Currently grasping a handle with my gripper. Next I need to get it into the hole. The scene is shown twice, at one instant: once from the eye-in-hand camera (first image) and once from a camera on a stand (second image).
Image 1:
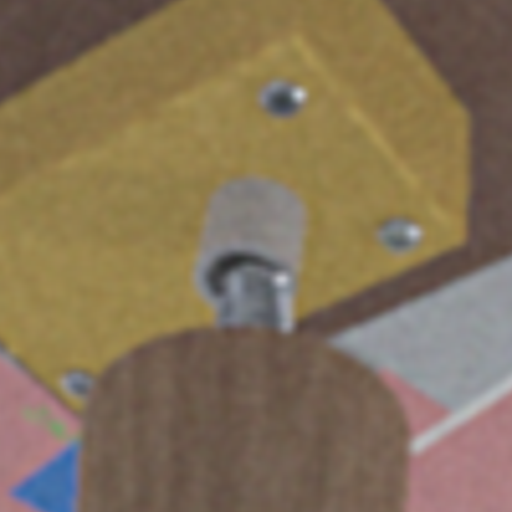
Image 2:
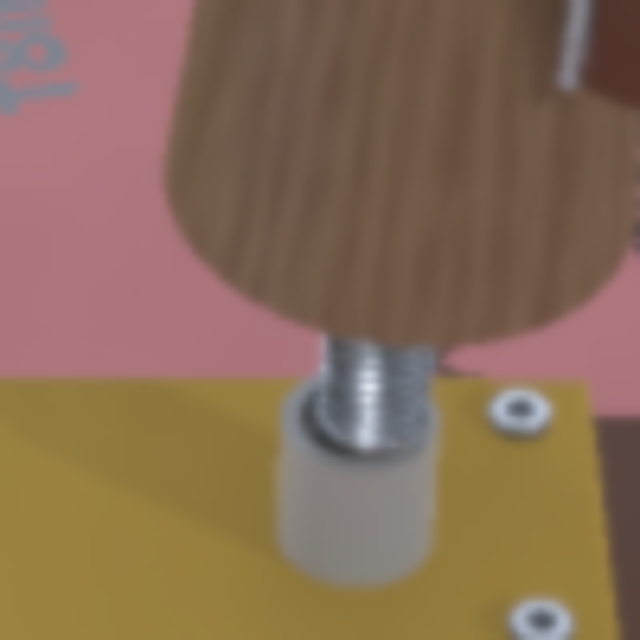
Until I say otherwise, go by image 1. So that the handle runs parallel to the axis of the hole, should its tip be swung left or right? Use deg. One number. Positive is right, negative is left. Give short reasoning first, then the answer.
Tip at [254, 292]
20 mm back along its center line: [245, 431]
If it were straight, that would be at [231, 430]
The difference has a component of 13.9 px right
At about 10.21 px/mm, that's 13.9 / 10.21 = 1.4 mm
Its rear end leans asin(1.4 / 20) = 4° that way, so its tip points left
=> 4
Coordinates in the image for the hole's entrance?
[244, 281]
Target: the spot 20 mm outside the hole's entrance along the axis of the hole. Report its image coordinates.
[220, 417]
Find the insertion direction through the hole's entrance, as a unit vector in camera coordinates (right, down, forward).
[-0.01, -0.55, 0.84]
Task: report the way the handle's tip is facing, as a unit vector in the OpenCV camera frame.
[-0.08, -0.55, 0.83]
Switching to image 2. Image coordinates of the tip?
[371, 415]
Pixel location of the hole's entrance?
[360, 418]
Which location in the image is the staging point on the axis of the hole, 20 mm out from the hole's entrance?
[369, 197]
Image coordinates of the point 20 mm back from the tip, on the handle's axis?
[398, 201]
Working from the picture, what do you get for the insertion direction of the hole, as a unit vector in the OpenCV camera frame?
[0.00, 0.82, 0.57]
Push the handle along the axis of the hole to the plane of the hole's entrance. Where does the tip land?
[371, 428]
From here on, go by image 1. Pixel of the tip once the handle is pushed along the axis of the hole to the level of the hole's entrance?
[256, 284]
